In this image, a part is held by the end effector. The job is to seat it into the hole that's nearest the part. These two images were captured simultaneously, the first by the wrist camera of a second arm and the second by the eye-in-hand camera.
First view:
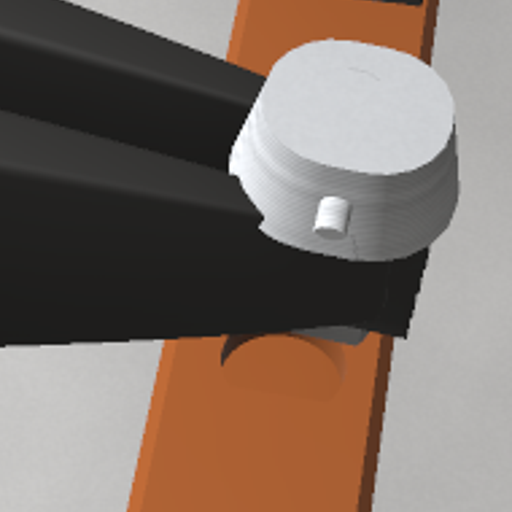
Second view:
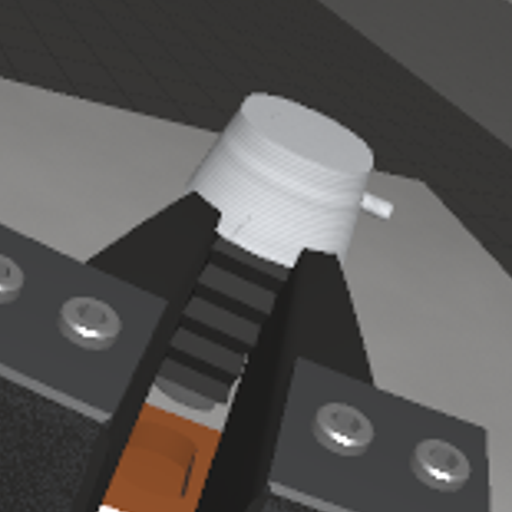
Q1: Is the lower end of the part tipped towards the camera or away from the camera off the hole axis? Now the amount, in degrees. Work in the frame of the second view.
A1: 1 degree towards

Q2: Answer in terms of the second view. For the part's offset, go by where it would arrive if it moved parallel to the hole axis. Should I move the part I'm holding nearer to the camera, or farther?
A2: I should move it nearer.

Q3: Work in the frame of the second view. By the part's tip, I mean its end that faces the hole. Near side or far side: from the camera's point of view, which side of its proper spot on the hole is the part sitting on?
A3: Far side

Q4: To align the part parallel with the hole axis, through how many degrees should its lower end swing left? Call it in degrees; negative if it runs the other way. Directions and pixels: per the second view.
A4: -2

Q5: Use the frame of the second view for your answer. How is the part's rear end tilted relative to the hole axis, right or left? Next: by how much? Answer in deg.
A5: 2 degrees right

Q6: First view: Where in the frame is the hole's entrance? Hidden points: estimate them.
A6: (283, 362)

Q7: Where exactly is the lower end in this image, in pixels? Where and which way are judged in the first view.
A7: (316, 311)

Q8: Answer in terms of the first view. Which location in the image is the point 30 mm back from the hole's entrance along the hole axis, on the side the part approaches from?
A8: (303, 222)

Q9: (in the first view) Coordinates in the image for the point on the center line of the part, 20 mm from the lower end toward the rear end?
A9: (335, 218)

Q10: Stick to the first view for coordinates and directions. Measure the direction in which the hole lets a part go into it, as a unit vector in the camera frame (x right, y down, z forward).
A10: [0.01, 0.61, 0.79]

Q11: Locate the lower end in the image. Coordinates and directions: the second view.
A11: (191, 380)

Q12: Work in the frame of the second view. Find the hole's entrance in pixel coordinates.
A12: (158, 457)

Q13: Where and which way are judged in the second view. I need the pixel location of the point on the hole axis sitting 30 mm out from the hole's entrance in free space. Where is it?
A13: (226, 294)

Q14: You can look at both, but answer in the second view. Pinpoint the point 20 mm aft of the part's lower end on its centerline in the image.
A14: (244, 267)

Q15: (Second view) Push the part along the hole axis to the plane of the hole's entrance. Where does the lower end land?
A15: (164, 446)

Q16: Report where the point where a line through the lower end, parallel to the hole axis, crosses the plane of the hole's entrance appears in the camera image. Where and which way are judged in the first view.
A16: (307, 368)
